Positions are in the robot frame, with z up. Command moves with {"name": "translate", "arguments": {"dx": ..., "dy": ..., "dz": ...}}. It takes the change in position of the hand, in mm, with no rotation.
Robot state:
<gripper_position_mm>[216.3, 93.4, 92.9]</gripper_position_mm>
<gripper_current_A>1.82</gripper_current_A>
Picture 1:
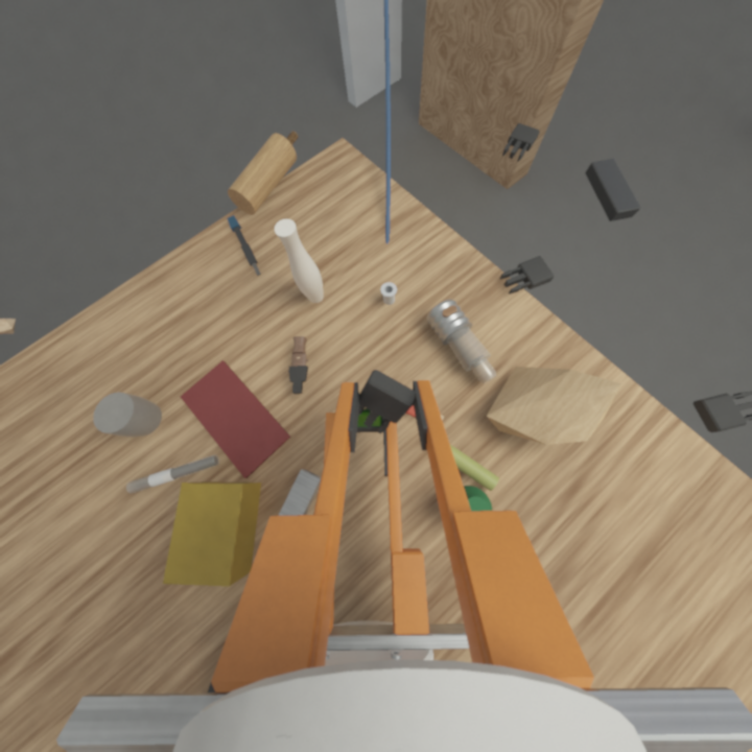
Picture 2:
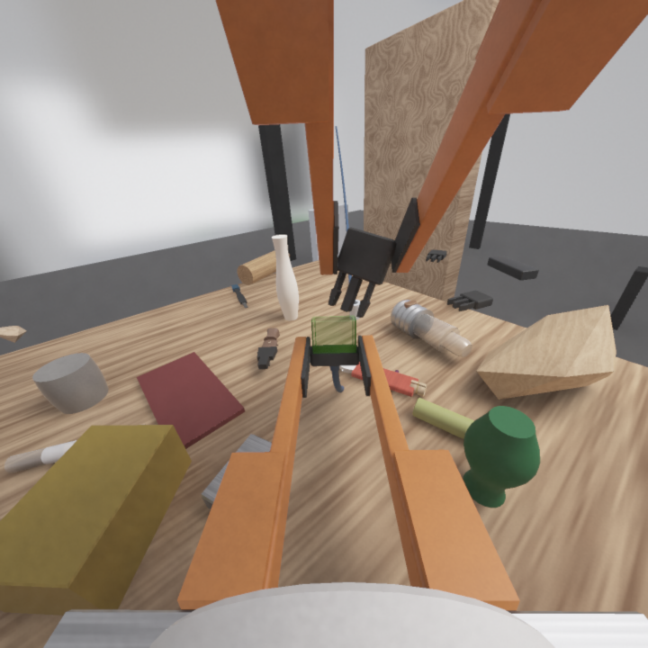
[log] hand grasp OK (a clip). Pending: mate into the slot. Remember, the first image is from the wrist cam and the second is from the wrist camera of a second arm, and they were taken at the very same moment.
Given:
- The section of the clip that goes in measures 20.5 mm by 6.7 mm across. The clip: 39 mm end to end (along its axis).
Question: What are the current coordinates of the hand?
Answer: [216.3, 93.4, 92.9]
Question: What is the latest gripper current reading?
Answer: 1.82 A
